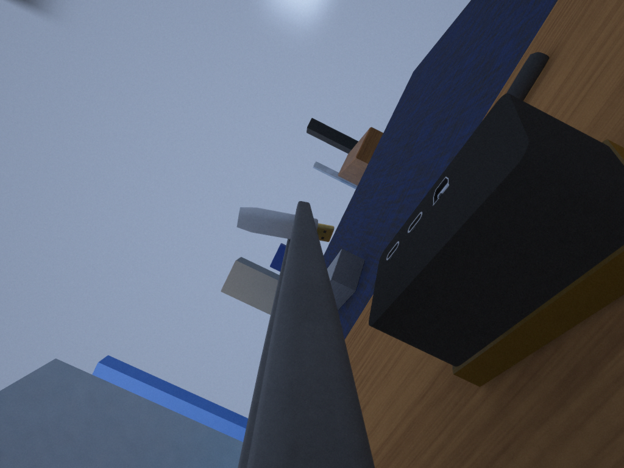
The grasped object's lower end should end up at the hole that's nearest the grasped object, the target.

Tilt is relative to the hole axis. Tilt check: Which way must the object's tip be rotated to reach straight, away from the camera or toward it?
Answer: The tip must be rotated 7.2° toward the camera.
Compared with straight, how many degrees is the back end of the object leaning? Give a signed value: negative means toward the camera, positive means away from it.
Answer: -7.2°
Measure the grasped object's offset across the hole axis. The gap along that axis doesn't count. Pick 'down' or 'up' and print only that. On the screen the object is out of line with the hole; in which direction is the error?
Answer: down
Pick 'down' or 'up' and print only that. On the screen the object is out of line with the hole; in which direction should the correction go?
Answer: up
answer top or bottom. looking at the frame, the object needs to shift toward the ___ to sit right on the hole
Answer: top
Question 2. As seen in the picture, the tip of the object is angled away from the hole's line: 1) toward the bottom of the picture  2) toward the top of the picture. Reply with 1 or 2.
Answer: 2
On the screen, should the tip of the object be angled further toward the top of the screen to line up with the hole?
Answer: No
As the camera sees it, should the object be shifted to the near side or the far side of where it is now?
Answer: the far side
